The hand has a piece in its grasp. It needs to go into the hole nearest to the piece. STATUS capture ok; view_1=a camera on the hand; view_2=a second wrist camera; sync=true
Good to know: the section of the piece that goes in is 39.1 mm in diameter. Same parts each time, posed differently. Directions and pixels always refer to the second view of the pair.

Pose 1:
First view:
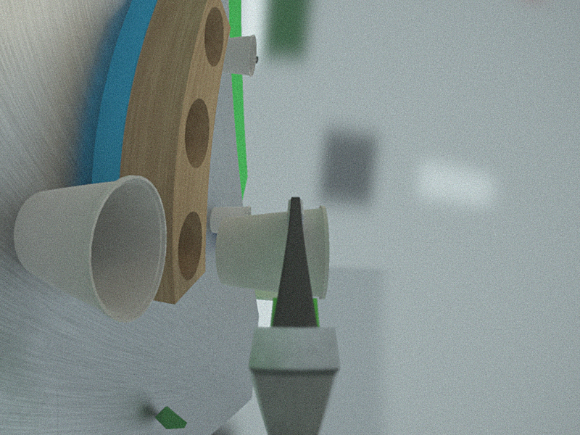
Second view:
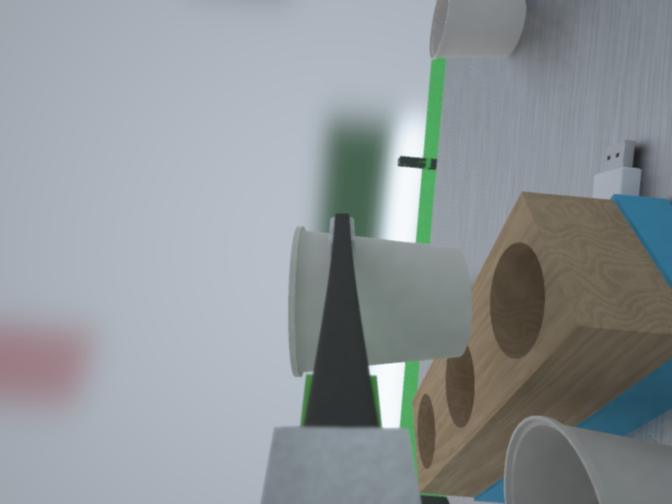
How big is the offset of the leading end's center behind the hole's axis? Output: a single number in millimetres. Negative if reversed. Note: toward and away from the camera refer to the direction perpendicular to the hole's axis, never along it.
-2
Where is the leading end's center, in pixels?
(454, 301)
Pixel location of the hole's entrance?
(513, 299)
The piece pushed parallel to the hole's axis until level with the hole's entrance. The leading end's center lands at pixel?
(516, 306)
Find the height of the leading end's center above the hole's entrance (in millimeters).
23

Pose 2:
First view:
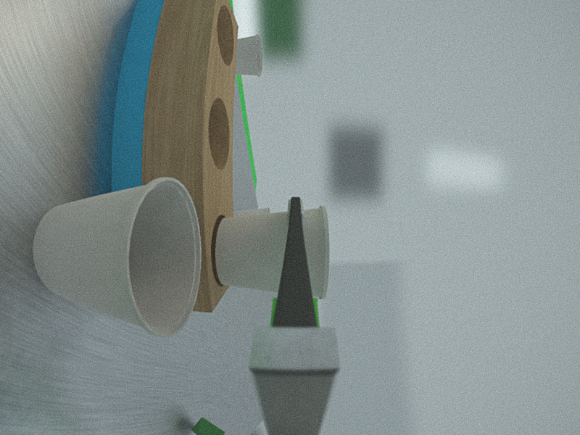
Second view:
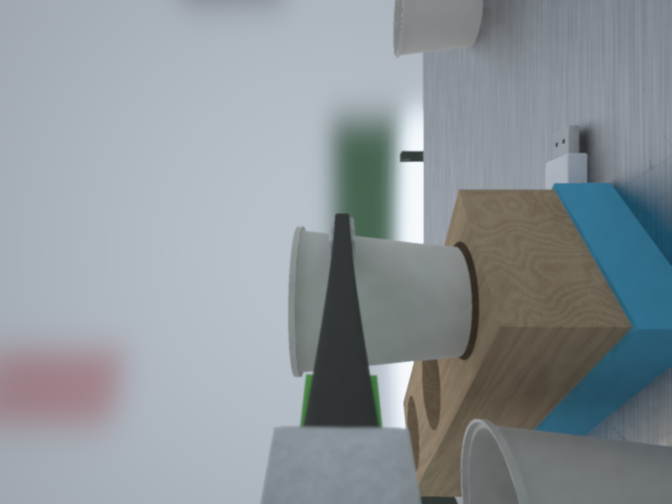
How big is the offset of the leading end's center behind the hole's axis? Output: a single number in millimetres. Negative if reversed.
-1
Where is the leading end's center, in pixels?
(454, 301)
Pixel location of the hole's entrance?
(459, 299)
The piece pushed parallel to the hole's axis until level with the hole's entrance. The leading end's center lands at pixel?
(460, 301)
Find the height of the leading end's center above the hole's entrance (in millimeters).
2

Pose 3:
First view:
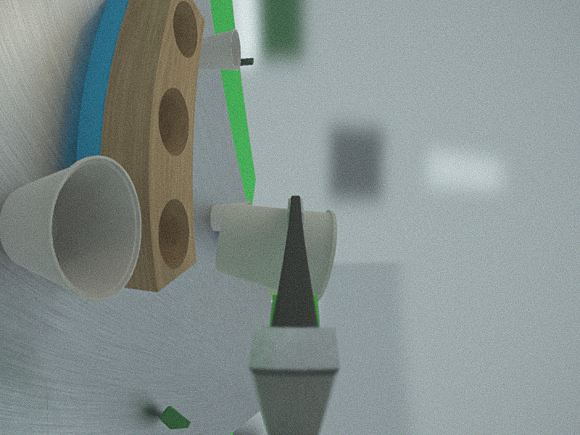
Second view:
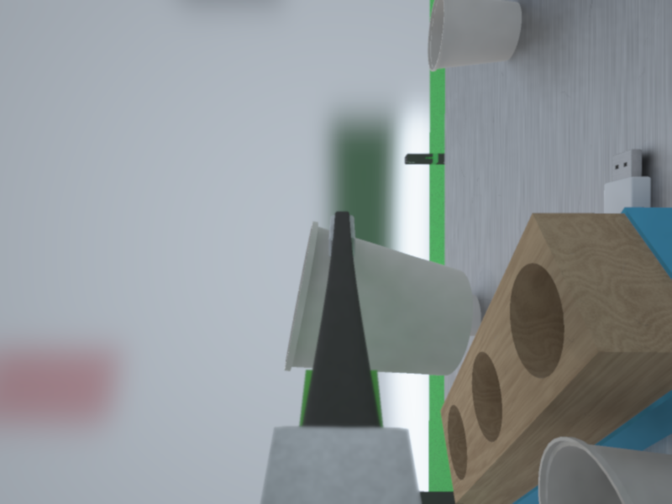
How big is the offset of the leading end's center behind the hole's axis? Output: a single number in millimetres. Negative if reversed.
-2
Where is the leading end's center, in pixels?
(448, 321)
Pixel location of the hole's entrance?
(533, 319)
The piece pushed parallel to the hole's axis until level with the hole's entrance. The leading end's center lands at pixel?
(536, 322)
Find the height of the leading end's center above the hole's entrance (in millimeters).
32
